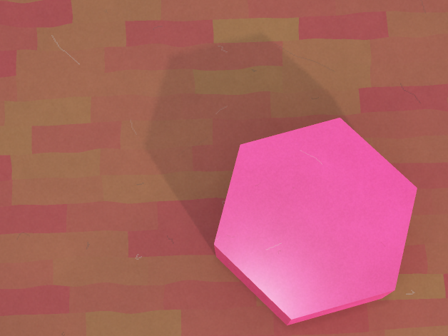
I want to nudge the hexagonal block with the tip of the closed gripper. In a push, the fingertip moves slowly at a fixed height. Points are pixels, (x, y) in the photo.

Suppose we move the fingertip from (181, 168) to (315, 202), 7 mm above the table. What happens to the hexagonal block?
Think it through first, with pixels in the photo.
In the photo, it goes mostly right.
The center of mass is at (312, 223). Projected to the push's height, it's at (311, 228).
The push's line passes above the center of mass.
Pushing right, above the center of mass, turns it clockwise.
Answer: It slides, and turns clockwise by about 45° (seen from above).
